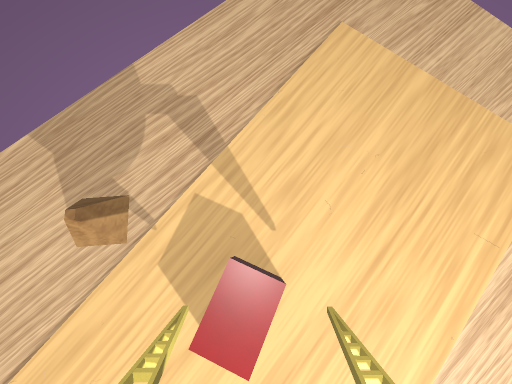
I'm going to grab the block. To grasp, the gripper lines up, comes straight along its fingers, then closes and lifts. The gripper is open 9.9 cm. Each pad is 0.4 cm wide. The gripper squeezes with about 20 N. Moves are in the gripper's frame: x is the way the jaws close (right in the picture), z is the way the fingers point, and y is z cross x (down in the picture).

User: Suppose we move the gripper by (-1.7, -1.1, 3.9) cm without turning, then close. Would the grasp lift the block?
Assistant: Yes.
